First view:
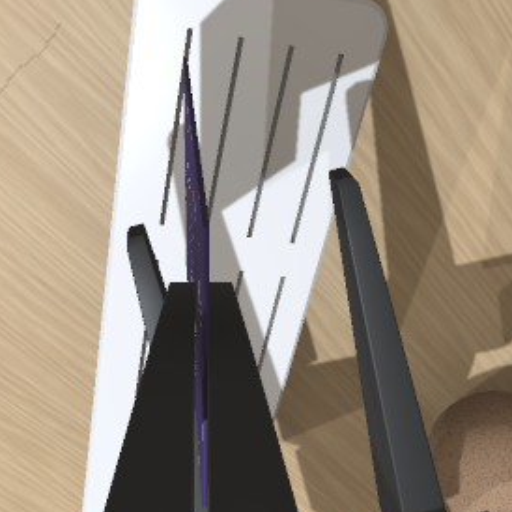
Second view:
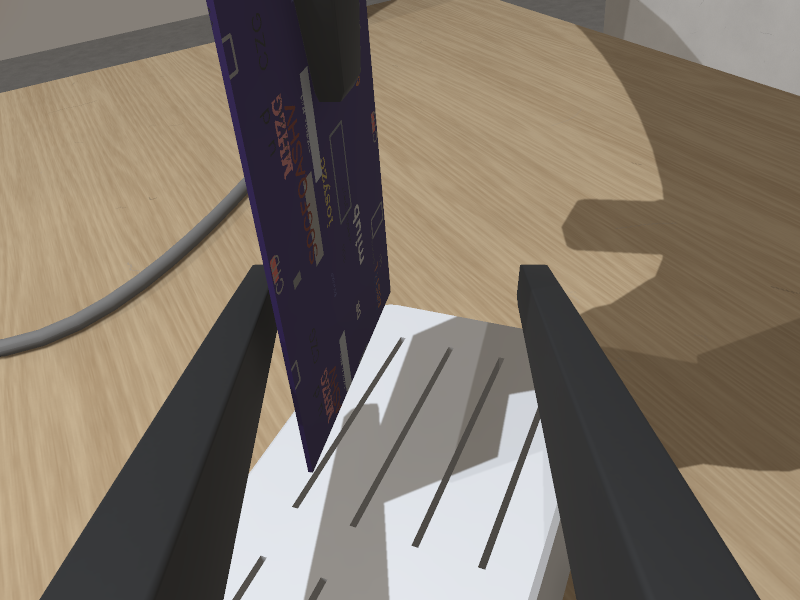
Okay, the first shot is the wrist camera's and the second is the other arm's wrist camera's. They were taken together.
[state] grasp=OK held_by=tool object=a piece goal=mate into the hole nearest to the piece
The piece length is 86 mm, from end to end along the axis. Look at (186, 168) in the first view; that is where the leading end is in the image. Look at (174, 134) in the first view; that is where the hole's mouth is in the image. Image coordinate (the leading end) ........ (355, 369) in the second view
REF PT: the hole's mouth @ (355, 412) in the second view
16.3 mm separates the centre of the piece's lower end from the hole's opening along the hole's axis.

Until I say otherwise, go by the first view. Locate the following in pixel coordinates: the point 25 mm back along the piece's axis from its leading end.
(190, 211)
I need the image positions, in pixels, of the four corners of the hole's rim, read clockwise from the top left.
(186, 31), (192, 32), (164, 222), (159, 221)
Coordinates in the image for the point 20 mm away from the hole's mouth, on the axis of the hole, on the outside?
(173, 162)
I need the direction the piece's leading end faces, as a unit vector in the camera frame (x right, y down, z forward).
[-0.05, -0.56, 0.83]
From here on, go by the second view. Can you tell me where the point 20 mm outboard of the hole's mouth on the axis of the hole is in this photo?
(342, 345)
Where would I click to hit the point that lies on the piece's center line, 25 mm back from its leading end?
(342, 271)
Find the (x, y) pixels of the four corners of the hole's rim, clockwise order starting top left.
(399, 339), (404, 340), (300, 505), (294, 503)
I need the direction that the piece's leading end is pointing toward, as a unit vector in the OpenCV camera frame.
[0.06, 0.79, 0.61]
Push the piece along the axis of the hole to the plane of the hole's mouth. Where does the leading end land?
(365, 424)
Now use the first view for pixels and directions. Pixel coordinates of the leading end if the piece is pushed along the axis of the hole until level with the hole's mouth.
(187, 145)
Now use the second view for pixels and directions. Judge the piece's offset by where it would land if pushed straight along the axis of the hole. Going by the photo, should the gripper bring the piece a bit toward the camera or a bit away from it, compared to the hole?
A bit away from the camera, 4 mm.
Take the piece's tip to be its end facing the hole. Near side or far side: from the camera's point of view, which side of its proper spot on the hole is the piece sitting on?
Near side
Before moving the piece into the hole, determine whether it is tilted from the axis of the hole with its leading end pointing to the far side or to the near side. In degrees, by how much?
Far side, 1.2°
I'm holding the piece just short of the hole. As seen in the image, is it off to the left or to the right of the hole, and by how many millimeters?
To the right, 2 mm
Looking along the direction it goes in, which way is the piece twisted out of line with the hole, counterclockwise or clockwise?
It's twisted 9.2° counterclockwise out of line.
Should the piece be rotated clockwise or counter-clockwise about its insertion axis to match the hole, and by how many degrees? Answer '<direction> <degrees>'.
clockwise 9.2
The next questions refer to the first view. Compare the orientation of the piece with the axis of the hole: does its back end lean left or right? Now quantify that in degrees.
Right, 2.2°
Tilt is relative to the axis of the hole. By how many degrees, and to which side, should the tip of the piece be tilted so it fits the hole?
2.2° to the right
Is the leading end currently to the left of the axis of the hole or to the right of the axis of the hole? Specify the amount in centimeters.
Right, 0.3 cm
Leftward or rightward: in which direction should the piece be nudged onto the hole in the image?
Leftward
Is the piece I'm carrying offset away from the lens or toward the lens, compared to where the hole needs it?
It's offset away from the lens.
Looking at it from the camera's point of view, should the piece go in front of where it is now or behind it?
front
